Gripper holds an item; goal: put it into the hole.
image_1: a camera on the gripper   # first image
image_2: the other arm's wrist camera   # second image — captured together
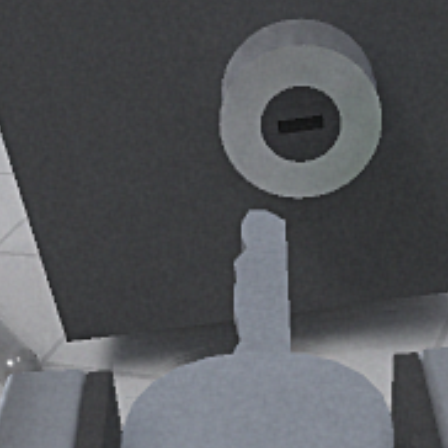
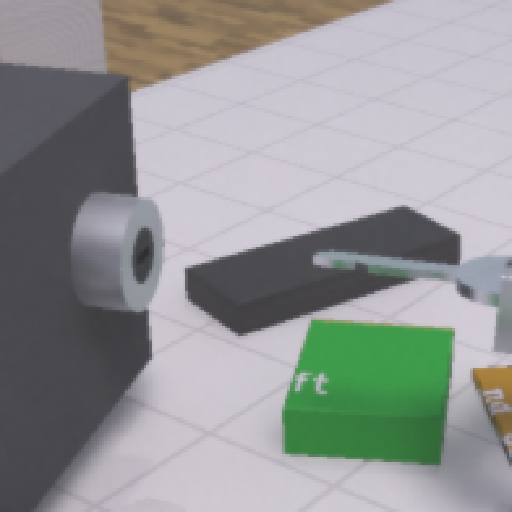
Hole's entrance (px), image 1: [300, 124]
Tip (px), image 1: [257, 216]
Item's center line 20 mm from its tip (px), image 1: [257, 305]
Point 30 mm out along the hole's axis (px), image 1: [307, 216]
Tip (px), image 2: [315, 258]
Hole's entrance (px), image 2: [143, 255]
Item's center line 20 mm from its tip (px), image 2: [406, 269]
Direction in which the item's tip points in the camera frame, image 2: [-0.98, -0.13, 0.15]
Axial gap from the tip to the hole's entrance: 41.5 mm
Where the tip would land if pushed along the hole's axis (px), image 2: [130, 236]
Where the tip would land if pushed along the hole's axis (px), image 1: [257, 87]

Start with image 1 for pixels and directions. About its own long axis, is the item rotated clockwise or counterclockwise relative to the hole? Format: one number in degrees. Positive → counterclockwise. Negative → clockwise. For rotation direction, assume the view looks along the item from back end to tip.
-6.3

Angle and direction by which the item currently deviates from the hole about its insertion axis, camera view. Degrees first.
6.3° clockwise

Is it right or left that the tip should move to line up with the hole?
Right

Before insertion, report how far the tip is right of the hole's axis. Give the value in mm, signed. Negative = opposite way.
-6.4

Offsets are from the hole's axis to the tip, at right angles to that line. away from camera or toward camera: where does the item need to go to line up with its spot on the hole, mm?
away from camera, 6.4 mm

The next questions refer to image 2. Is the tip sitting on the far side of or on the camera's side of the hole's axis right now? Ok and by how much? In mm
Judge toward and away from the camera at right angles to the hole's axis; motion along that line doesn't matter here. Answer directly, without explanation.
8.2 mm to the camera's side
